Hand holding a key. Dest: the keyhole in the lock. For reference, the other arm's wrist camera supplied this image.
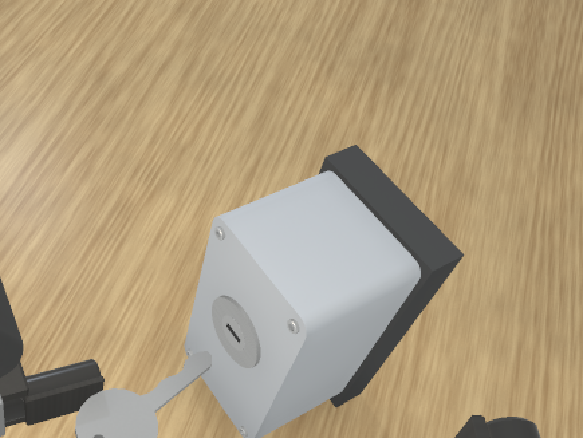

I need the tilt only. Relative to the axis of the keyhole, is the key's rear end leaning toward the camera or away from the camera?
toward
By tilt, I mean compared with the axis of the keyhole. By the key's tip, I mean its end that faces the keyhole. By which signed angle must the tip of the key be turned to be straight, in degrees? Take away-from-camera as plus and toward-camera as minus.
-8°
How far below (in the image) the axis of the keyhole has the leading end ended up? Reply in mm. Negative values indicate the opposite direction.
3.0
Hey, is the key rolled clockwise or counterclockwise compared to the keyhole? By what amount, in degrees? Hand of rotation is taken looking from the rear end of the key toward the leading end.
Can't tell exactly from this view: somewhere between 20 degrees clockwise and 9 degrees counterclockwise. A closer look or another angle would help.
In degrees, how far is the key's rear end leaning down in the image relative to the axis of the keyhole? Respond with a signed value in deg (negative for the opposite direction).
10
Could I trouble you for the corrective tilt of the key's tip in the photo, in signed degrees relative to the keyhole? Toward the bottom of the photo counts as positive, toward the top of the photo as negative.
+10°
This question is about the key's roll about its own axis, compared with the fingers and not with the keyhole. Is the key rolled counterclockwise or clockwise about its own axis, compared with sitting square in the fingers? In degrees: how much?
Hard to tell from this view: probably between 17 degrees clockwise and 12 degrees counterclockwise. A closer look or another angle would help.
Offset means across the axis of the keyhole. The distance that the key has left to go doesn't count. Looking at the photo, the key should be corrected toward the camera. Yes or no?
Yes
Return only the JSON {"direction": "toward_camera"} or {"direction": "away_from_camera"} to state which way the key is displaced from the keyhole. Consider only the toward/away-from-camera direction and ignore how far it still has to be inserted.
{"direction": "away_from_camera"}
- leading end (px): (208, 354)
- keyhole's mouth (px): (233, 333)
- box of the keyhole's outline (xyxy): [226, 322, 240, 343]
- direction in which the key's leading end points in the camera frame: [0.71, -0.52, 0.48]
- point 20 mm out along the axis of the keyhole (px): (187, 355)
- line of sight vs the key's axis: 60 degrees
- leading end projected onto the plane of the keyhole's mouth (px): (231, 343)
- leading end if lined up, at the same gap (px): (210, 344)
